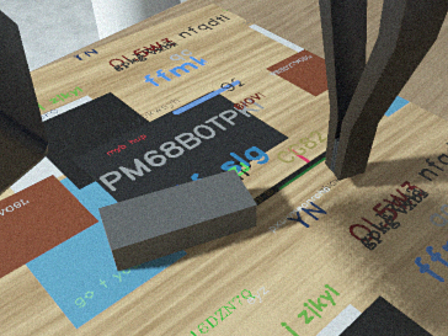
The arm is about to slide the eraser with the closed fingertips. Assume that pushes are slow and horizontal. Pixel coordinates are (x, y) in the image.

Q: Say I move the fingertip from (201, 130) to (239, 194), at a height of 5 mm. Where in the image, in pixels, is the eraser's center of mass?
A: (179, 217)

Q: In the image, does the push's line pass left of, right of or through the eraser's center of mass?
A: Right of it

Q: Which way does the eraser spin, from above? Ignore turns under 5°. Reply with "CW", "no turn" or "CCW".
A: CW
